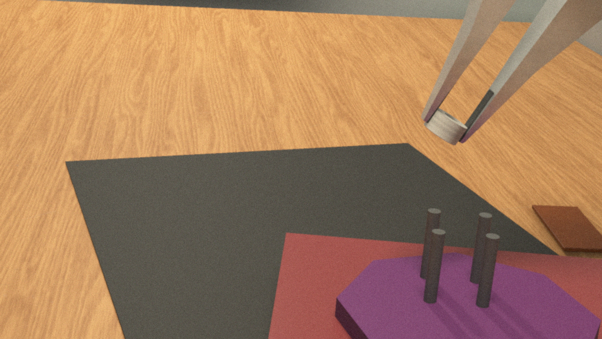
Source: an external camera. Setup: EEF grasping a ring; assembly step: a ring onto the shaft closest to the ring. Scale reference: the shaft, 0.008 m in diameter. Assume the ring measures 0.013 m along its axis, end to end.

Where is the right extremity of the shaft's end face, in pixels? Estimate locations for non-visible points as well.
(440, 211)

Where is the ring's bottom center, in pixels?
(439, 134)

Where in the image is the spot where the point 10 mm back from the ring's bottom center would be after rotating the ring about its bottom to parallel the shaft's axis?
(441, 119)

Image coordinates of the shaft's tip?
(434, 210)

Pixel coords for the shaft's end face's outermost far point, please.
(434, 208)

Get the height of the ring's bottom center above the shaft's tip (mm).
48.4

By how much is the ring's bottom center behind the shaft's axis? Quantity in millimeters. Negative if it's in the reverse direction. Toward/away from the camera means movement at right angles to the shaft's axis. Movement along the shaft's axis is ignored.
4.0

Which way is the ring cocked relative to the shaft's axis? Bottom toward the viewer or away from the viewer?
Toward

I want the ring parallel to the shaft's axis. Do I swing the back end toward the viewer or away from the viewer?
Toward

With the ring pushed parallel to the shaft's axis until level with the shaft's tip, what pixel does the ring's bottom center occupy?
(430, 207)

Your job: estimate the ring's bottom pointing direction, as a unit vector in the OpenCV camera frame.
[-0.53, 0.81, 0.24]

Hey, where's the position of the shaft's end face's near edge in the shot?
(434, 213)

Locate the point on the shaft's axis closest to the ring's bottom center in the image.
(443, 137)
